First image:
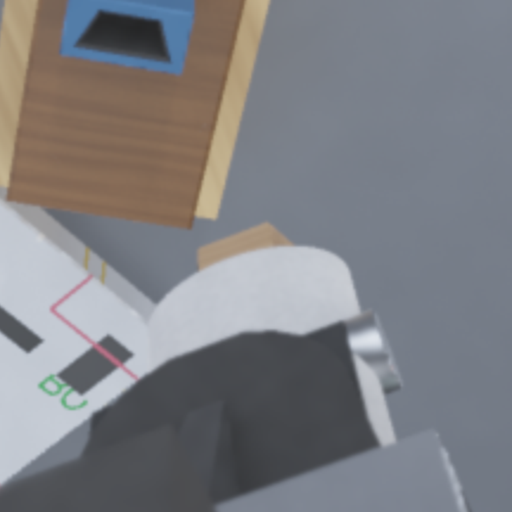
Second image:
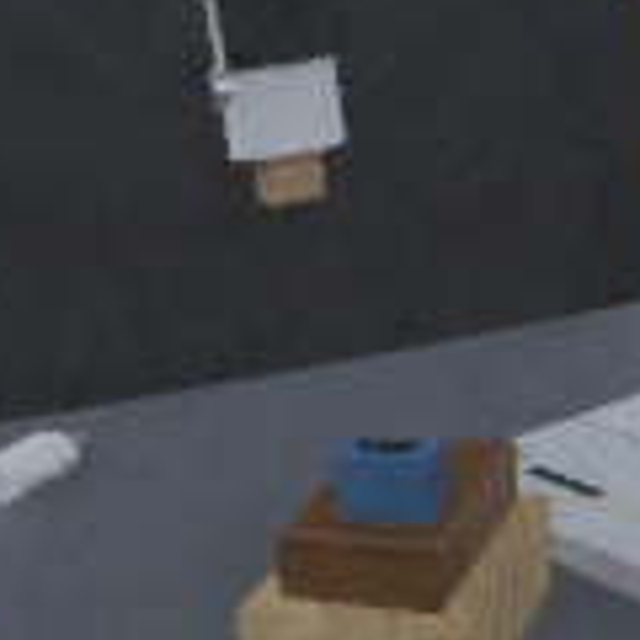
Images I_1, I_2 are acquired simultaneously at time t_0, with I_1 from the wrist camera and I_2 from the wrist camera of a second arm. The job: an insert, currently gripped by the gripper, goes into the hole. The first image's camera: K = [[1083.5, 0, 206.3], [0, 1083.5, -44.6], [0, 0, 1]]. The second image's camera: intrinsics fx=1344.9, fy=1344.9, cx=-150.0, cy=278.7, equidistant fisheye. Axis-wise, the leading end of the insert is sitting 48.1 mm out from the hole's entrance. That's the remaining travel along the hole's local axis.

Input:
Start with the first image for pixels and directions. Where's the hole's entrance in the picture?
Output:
(126, 35)

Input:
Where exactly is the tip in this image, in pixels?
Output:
(242, 253)

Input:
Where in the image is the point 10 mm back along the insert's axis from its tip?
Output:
(248, 308)

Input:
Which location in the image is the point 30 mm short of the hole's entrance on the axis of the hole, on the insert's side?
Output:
(116, 138)

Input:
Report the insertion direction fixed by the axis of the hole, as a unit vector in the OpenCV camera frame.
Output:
[-0.03, -0.37, 0.93]

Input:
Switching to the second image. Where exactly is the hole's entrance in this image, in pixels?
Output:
(387, 446)

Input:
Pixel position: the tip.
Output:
(294, 198)

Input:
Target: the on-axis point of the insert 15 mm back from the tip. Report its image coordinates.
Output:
(283, 120)

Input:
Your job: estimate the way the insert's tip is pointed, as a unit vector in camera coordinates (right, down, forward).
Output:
[0.20, 0.96, 0.21]

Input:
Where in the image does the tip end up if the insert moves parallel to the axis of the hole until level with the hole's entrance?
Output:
(317, 440)

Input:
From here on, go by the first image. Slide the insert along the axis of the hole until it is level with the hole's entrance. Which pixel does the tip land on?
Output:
(223, 58)

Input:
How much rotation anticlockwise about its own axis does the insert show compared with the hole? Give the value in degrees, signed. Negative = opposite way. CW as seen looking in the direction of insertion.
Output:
34

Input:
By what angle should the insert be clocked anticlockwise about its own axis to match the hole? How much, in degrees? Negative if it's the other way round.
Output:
-34

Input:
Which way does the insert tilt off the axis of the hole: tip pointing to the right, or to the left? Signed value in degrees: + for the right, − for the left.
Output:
0

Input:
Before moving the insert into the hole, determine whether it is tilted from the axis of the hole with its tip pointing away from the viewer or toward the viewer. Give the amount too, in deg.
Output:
3° away

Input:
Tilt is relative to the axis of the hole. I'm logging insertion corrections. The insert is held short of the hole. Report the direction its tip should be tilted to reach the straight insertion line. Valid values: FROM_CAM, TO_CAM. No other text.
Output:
TO_CAM

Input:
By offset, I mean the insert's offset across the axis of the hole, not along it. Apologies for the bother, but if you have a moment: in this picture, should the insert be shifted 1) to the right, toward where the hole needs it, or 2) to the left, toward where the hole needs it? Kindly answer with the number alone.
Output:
2

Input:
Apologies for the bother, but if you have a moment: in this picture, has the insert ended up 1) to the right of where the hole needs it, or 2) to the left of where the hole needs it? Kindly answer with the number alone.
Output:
1

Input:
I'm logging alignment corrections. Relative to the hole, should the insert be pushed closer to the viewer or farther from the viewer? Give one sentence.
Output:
It should be pushed closer to the viewer.

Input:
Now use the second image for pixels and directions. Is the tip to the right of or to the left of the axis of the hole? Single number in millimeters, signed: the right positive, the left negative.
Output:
-14
